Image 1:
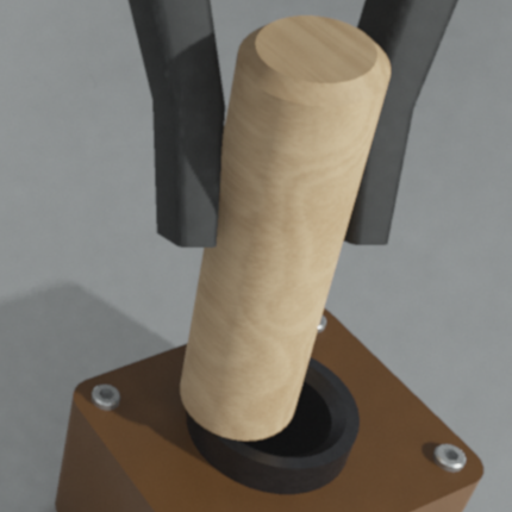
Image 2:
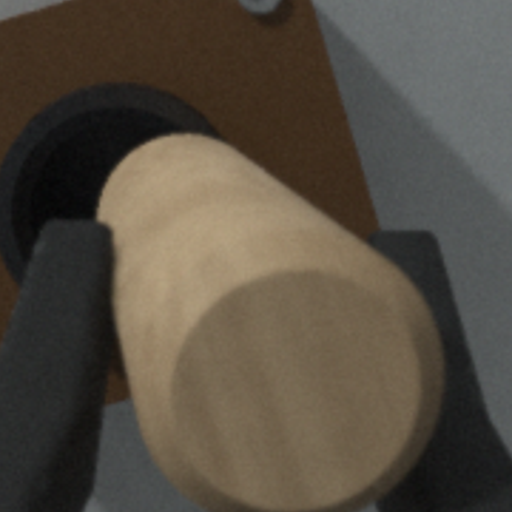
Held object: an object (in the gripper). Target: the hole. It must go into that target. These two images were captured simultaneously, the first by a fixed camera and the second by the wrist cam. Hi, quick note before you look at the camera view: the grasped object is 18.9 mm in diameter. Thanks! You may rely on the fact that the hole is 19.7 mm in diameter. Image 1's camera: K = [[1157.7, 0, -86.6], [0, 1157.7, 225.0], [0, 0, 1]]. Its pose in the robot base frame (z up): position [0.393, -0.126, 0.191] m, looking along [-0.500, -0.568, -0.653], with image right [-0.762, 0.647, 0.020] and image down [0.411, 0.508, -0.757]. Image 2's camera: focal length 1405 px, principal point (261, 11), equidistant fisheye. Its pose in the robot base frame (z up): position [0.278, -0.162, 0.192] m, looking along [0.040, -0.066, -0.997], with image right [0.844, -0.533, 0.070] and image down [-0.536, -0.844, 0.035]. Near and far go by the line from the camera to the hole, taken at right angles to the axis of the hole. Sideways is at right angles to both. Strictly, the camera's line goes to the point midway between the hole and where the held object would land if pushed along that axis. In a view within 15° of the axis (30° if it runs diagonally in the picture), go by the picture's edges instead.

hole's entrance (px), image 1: (275, 402)
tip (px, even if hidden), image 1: (235, 401)
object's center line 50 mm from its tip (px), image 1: (285, 181)
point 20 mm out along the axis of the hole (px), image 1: (303, 320)
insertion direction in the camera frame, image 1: [-0.02, 0.76, 0.65]
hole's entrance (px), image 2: (117, 213)
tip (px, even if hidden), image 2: (183, 218)
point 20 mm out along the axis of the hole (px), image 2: (111, 250)
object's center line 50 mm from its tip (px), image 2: (245, 314)
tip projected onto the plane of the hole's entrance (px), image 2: (183, 217)
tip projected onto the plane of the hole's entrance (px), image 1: (234, 404)

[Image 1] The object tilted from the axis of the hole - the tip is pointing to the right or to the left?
right

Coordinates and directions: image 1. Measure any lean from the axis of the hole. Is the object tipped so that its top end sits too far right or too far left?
left

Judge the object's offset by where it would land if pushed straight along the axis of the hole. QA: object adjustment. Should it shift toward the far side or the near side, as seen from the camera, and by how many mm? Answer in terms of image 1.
Far side, 4 mm

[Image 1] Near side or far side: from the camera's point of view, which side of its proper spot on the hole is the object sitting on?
Near side

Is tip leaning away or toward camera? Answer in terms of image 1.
away

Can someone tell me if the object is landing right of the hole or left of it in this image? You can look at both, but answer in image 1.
It's landing left of it.

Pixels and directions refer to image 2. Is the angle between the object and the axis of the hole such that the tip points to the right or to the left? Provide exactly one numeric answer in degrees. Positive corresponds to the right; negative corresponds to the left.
-4.4

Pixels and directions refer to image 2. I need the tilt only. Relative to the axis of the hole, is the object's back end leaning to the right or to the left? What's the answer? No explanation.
right
